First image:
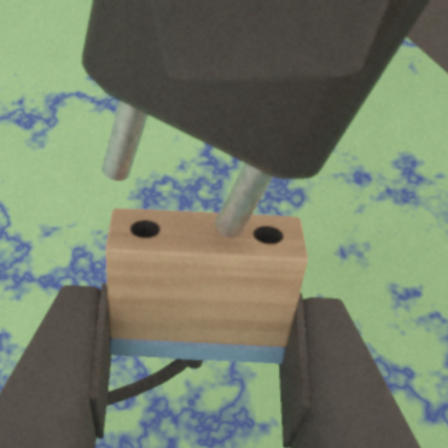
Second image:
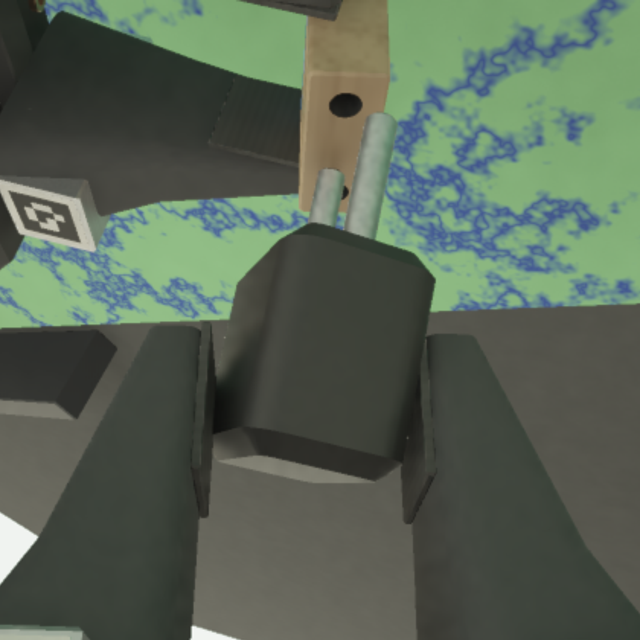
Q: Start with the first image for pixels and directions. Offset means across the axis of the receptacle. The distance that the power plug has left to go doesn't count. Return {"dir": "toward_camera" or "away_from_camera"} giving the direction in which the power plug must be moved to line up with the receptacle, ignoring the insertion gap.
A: {"dir": "toward_camera"}

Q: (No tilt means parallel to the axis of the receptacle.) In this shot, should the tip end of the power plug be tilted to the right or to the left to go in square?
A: It should be tilted to the right.

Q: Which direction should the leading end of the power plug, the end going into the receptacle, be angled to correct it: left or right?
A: right

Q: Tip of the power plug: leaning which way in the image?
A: Left

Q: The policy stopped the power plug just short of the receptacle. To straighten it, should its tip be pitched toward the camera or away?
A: Its tip should be pitched toward the camera.

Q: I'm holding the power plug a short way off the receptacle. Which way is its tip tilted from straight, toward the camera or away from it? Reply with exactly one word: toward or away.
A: away

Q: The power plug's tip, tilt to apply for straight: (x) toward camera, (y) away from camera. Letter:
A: x

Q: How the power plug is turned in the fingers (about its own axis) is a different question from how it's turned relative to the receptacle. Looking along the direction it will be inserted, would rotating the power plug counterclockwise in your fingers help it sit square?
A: Yes

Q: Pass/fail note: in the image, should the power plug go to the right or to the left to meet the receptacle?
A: To the right

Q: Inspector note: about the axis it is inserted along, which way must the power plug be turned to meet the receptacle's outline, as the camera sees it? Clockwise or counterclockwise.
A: counterclockwise

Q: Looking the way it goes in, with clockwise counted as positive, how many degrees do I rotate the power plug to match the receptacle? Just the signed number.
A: -17
